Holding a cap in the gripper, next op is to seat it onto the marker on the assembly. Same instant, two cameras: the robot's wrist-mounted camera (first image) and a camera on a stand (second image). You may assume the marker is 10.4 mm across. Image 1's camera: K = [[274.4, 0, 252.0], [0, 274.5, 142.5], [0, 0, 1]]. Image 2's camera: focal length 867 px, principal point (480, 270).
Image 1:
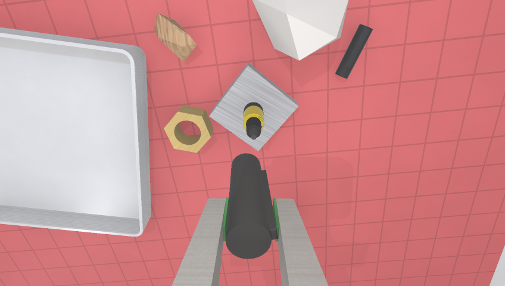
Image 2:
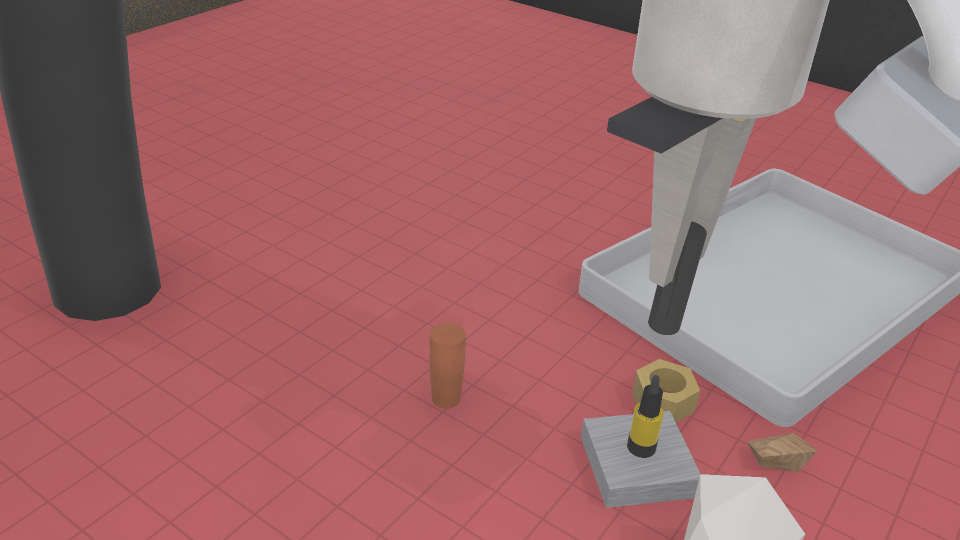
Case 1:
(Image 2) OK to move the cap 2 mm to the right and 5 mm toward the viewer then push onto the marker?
No. Tilt the cap's back end 2 degrees to the left and 4 degrees away from the viewer, pivoting on its leading end. Then make that move, and push it straight on.
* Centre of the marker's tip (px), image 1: (253, 137)
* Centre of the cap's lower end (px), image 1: (246, 166)
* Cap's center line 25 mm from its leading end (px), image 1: (246, 192)
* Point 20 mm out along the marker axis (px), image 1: (253, 152)
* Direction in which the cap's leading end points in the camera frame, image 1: [-0.04, -0.37, 0.93]
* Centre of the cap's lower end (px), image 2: (664, 324)
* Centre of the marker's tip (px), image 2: (656, 377)
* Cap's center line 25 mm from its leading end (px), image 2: (674, 284)
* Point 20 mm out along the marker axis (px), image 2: (663, 345)
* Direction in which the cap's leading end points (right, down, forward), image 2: [-0.06, 0.78, 0.63]
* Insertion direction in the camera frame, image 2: [-0.04, 0.82, 0.57]
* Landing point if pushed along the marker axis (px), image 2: (654, 369)
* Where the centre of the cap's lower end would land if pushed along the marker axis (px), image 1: (246, 143)
